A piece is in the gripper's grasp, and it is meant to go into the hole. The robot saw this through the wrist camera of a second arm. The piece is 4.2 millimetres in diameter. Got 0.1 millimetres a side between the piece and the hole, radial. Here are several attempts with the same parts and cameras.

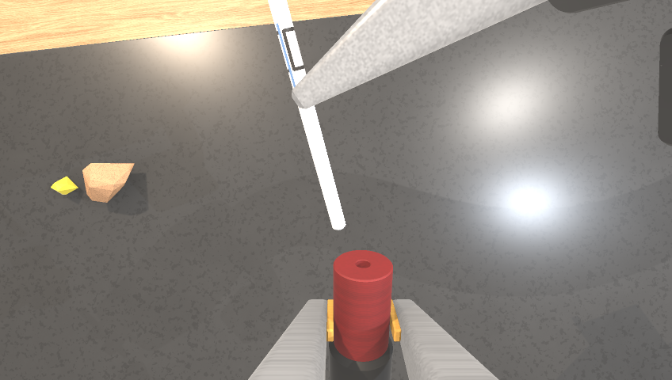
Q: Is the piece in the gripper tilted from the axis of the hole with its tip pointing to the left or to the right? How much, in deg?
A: 13° right
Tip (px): (339, 227)
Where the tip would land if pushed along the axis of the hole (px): (339, 252)

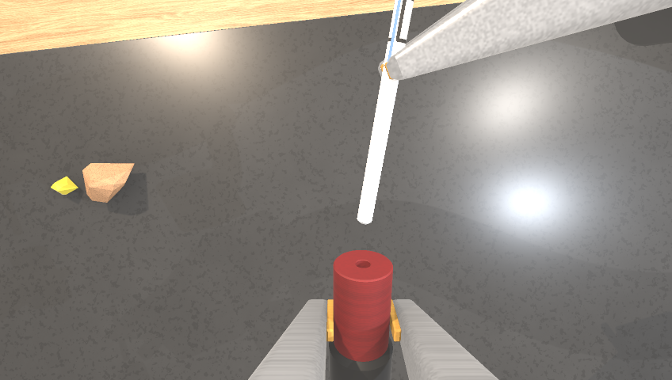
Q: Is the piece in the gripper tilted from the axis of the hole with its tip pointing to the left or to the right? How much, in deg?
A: 8° left
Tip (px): (364, 222)
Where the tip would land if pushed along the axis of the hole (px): (362, 263)

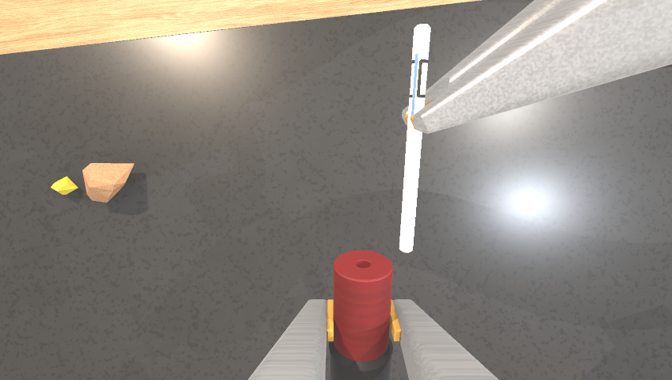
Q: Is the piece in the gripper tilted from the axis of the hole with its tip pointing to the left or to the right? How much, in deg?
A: 0°
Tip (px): (405, 250)
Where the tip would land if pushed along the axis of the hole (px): (405, 252)

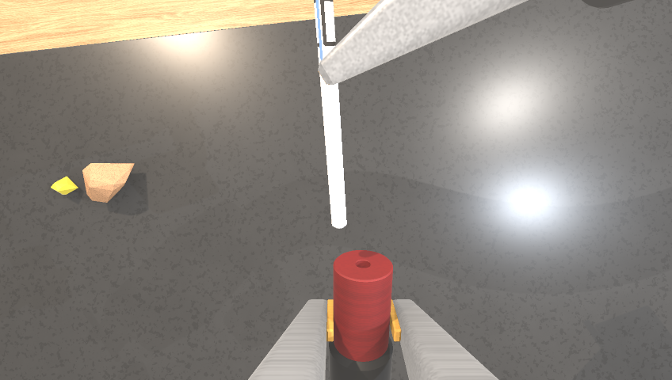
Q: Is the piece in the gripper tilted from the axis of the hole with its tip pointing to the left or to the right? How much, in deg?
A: 4° right
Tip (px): (339, 226)
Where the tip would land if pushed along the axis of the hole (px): (339, 263)

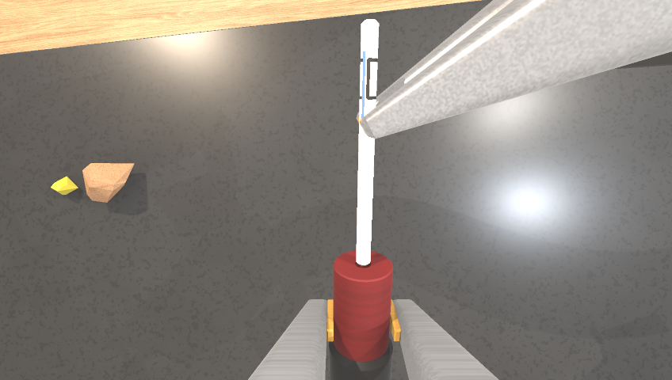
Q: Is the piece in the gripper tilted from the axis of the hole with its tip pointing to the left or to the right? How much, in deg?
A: 0°
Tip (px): (363, 263)
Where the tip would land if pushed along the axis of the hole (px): (363, 263)

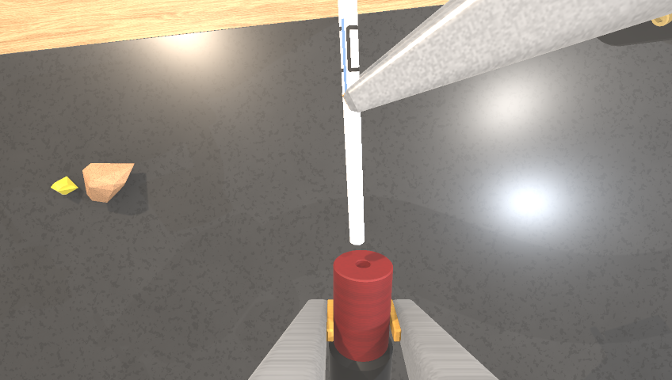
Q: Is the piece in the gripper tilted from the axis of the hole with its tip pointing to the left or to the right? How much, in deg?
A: 3° right
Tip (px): (357, 243)
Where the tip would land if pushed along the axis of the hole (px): (356, 263)

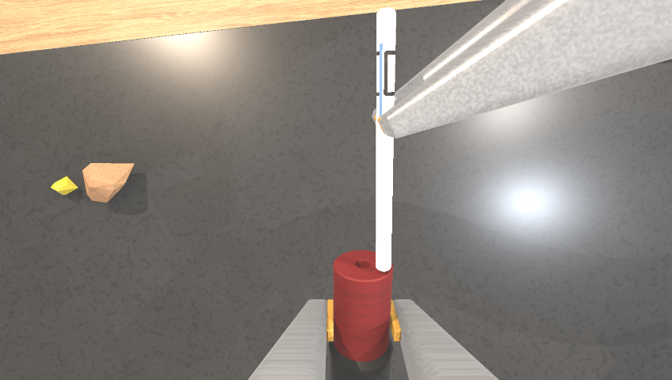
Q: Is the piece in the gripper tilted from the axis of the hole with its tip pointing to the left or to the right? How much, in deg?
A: 2° right
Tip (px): (383, 269)
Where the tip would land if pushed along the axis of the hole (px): (383, 272)

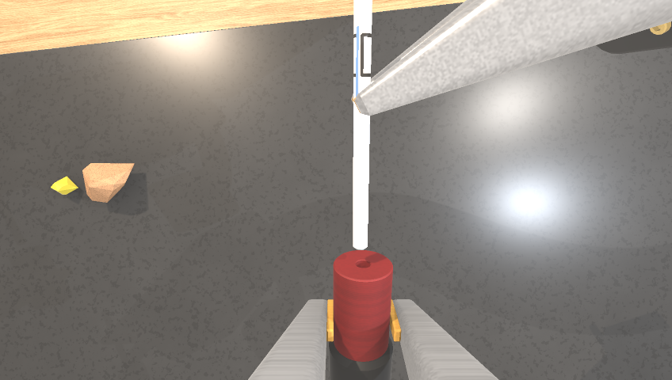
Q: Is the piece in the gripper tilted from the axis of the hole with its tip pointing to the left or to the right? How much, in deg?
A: 1° right
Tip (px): (360, 247)
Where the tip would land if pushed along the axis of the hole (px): (359, 264)
